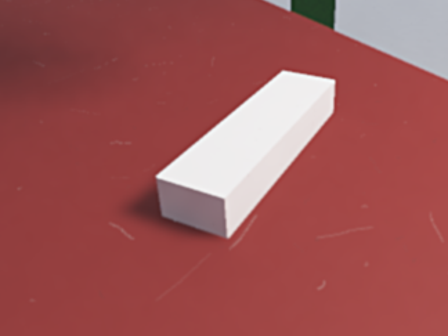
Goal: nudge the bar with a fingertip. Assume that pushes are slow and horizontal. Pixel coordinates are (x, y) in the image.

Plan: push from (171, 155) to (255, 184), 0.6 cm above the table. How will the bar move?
It slides, and turns counterclockwise by about 35° (seen from above).
